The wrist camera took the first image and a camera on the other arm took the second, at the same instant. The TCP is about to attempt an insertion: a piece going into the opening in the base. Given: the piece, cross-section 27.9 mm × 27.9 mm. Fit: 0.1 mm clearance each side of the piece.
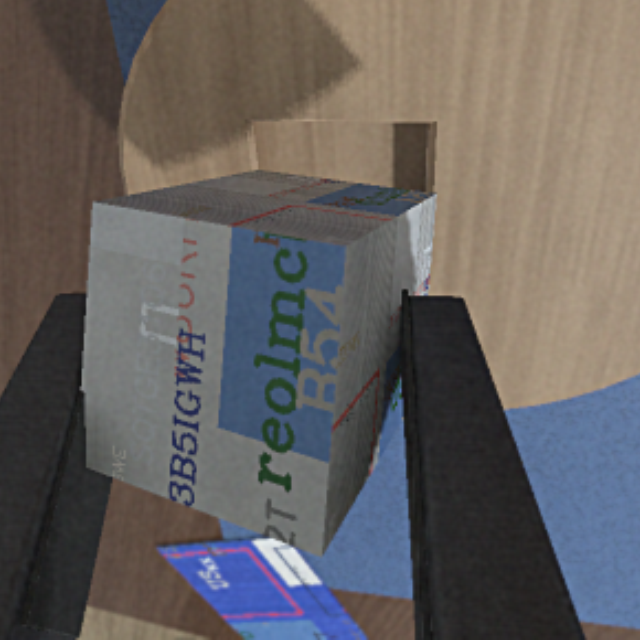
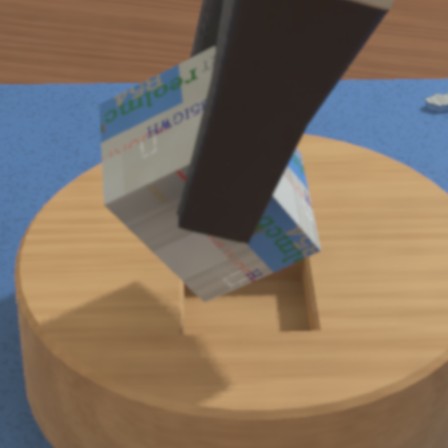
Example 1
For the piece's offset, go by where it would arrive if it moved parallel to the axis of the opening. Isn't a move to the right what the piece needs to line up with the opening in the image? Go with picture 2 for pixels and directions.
No
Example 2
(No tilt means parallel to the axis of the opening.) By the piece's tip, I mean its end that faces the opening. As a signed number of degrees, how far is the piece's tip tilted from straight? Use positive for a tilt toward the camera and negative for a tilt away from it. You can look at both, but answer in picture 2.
-19°
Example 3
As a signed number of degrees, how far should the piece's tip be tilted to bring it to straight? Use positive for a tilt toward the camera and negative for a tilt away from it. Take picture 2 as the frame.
+19°
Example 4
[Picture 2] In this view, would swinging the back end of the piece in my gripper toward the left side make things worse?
Yes
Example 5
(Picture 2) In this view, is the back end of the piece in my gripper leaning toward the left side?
Yes
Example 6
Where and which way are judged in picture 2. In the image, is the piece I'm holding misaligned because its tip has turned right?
Yes
